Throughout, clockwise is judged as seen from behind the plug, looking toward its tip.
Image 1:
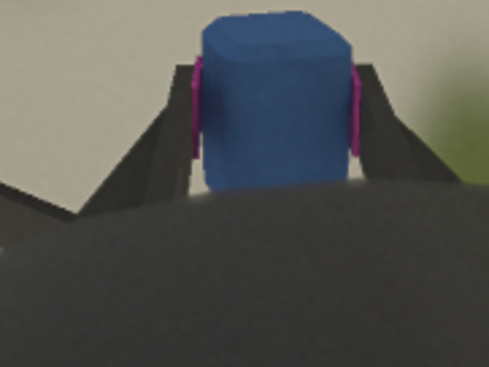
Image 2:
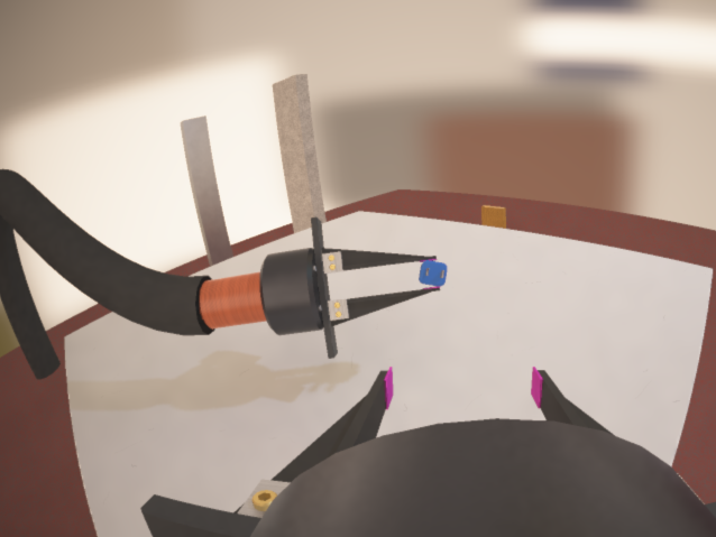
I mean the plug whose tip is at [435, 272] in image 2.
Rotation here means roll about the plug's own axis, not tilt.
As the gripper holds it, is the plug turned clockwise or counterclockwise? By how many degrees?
16° counterclockwise
